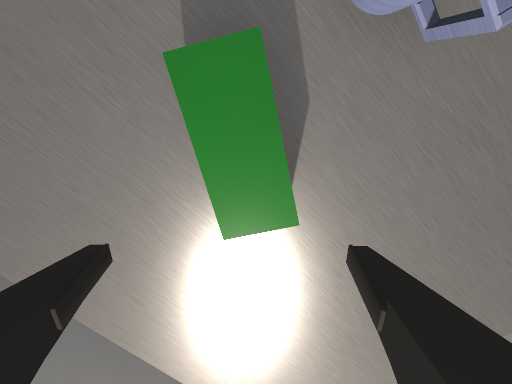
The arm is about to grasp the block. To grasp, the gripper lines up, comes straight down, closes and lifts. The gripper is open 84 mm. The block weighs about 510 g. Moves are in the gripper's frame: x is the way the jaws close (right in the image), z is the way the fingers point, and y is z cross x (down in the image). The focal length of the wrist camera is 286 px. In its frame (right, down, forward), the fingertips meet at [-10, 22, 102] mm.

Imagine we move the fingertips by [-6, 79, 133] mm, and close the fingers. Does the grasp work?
No.

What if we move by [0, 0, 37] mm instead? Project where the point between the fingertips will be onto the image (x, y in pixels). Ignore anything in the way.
[236, 206]

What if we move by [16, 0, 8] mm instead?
[273, 240]
